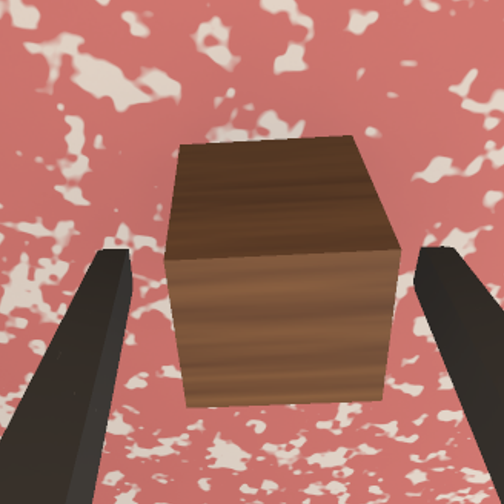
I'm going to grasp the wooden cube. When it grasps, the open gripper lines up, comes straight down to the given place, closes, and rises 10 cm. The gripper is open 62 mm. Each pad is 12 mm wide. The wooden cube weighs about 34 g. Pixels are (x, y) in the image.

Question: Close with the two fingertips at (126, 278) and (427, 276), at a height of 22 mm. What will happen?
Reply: It's held firmly, and lifts cleanly.
